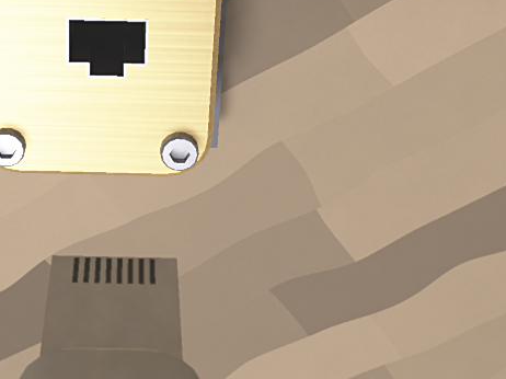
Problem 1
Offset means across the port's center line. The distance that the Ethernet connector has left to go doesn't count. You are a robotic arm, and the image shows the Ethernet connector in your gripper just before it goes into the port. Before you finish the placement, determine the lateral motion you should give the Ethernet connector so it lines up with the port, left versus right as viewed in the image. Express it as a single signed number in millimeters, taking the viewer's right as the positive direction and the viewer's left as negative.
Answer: -2 mm
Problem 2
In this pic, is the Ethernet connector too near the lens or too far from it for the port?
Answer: Too far
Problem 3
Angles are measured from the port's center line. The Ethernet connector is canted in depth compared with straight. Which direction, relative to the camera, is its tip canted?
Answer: Toward the camera
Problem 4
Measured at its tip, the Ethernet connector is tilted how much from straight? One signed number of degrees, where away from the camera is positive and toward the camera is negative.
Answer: -6°
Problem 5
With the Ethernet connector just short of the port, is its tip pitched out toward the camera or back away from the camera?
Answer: Out toward the camera
